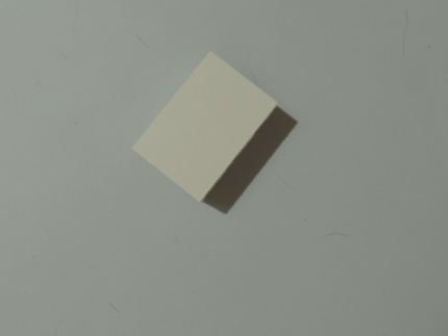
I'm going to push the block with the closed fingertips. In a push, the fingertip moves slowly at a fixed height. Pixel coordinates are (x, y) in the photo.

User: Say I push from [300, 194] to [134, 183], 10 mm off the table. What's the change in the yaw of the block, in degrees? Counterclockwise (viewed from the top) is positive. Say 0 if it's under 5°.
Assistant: -43
